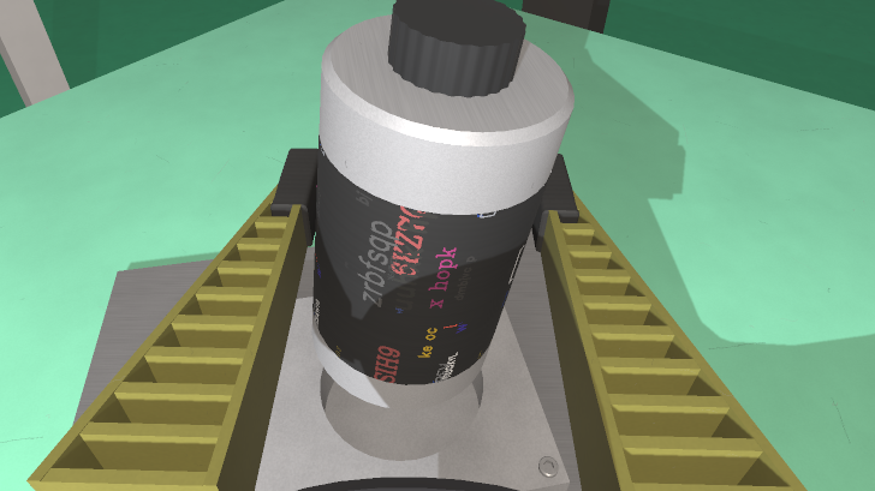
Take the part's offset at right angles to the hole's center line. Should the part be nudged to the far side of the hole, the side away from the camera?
Yes
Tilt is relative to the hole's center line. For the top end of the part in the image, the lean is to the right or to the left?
right
